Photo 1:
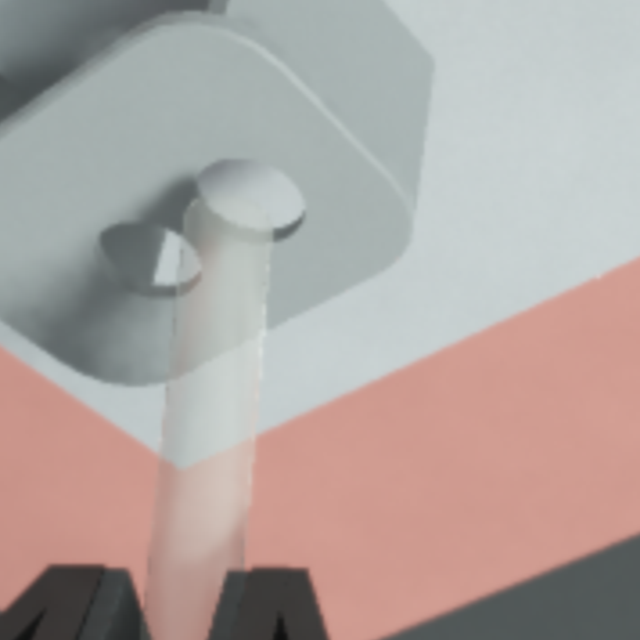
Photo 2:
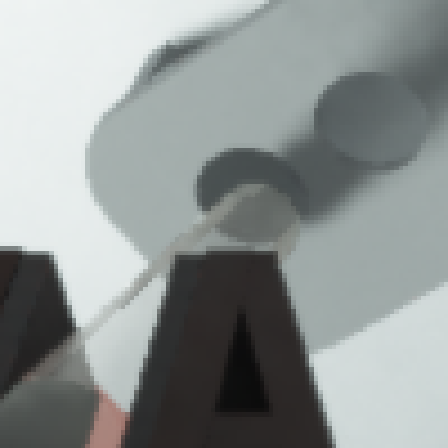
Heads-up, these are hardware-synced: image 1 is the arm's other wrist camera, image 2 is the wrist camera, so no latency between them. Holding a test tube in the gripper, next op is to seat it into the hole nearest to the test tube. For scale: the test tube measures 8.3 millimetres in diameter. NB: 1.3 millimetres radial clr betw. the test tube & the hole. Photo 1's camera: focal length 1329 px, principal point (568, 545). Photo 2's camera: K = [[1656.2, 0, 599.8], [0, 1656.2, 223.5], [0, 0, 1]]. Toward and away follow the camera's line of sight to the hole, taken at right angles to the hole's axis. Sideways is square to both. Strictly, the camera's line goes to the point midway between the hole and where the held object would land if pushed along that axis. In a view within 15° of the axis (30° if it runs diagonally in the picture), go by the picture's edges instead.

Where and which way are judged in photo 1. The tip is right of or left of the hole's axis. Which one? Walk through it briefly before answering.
Tip at (229, 213), hole at (249, 202)
Gap along the axis ≈ 3.0 mm
Pushed straight in, it lands at (234, 192)
Its miss has a component of 16.6 px left
Scale that way ≈ 10.56 px/mm
Offset = 16.6 / 10.56 = 1.6 mm
So: Left
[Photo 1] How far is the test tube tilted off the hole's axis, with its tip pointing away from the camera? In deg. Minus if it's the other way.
-17
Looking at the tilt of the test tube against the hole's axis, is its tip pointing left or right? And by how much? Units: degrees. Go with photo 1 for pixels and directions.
Left, 7°
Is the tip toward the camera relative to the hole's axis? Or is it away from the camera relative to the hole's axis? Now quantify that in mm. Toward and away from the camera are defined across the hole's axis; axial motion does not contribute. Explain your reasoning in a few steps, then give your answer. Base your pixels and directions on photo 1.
Photo 1: tip at (229, 213), hole at (249, 202)
Photo 2: tip at (259, 223), hole at (251, 196)
Let g be the gap along the axis, d the offset away from photo 1's camera, and s the offset to the right in photo 1
s ≈ -1.6 mm
In photo 1 it looks 1.6 mm out along the axis: 0.69 g + 0.72 d + 0.01 s = 1.6
In photo 2 it looks 2.2 mm out along the axis: 0.54 g - 0.84 d + 0.02 s = 2.2
Solving: g = 3.1 mm, d = -0.7 mm
So: Toward, 0.7 mm
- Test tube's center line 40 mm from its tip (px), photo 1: (191, 617)
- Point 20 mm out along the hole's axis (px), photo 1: (214, 354)
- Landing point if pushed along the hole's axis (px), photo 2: (265, 207)
